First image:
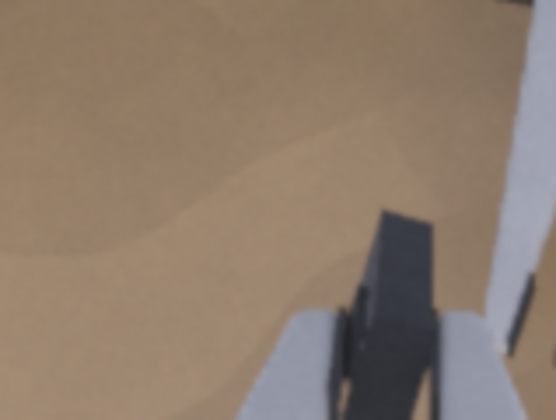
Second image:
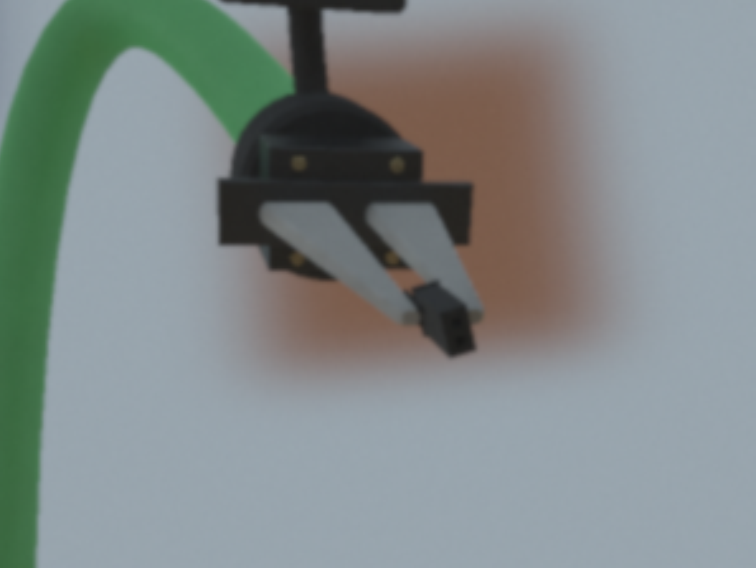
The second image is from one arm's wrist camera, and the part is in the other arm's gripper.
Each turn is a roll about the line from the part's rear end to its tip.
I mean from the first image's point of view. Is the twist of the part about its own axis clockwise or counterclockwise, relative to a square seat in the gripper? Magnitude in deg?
16° clockwise
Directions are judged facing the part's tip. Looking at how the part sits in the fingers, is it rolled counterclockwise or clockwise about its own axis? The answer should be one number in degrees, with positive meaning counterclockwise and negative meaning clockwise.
16
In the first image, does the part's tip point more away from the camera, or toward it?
away
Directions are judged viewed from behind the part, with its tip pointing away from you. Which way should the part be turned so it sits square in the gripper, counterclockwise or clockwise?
counterclockwise
